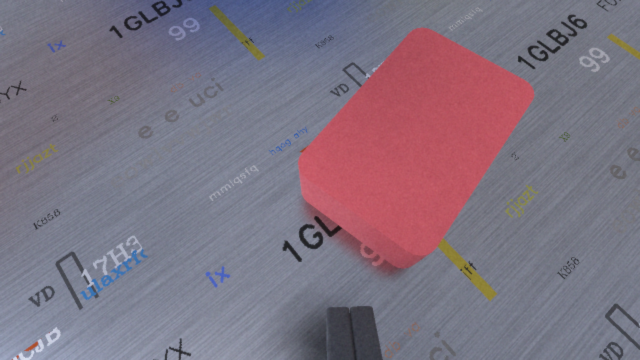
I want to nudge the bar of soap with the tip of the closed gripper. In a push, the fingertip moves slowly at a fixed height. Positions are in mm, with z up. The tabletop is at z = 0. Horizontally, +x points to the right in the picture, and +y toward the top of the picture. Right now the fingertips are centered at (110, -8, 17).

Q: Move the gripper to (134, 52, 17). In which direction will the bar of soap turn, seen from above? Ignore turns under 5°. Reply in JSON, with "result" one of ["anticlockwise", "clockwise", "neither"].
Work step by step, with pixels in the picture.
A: The push goes from (348, 328) to (405, 163).
In the picture, it goes mostly up.
The center of mass is at (413, 142). Projected to the push's height, it's at (415, 137).
The push's line passes through the center of mass.
Pushing up, through the center of mass, slides it with almost no turn.
Answer: {"result": "neither"}

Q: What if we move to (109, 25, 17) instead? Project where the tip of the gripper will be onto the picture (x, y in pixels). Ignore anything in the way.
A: (343, 231)

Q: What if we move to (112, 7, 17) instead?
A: (351, 280)
